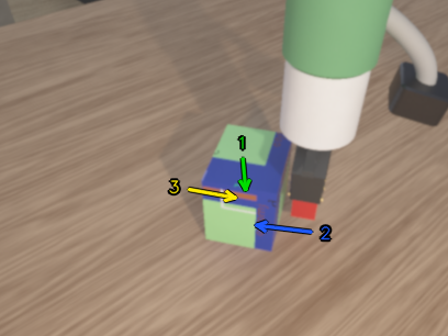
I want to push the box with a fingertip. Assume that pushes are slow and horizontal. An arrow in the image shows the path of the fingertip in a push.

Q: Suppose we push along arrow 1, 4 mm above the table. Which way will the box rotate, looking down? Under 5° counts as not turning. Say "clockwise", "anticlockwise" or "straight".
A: straight
